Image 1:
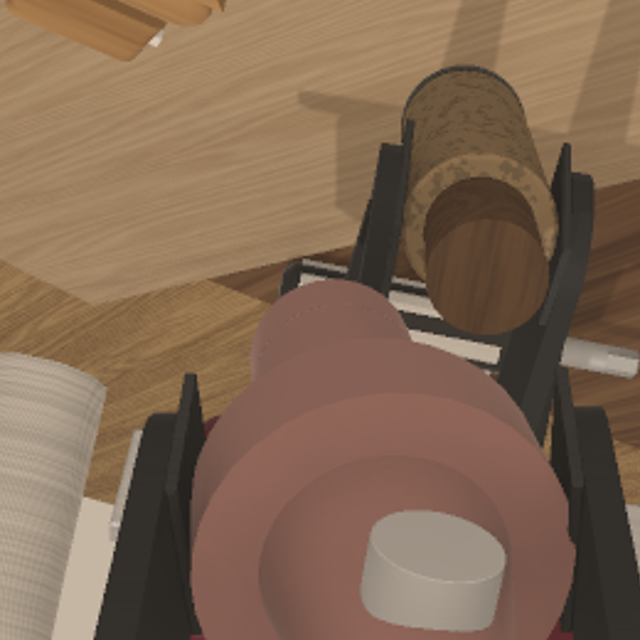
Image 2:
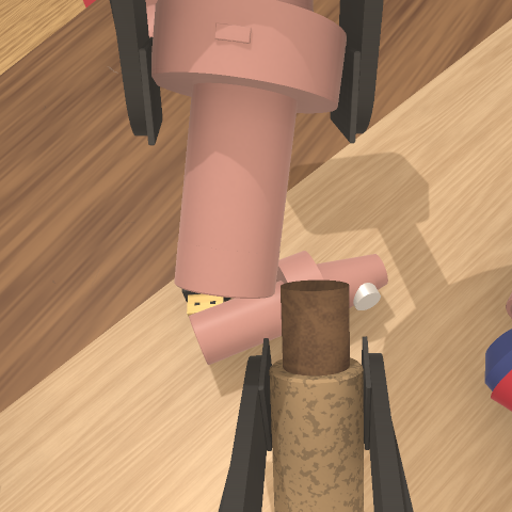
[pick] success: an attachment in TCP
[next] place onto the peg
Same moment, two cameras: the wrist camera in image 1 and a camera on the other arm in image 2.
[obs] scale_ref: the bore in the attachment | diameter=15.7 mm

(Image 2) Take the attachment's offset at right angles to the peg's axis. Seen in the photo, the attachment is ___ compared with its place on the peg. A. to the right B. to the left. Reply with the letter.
B
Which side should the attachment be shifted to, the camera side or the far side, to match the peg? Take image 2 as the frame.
The far side, 10.1 mm.
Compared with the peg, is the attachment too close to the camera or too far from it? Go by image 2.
Too close
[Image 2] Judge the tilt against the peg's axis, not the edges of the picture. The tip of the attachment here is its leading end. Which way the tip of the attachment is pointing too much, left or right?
It points too much to the left.
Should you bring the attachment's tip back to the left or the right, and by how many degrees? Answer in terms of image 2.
The right, 8.7°
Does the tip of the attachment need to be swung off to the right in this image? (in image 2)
Yes.
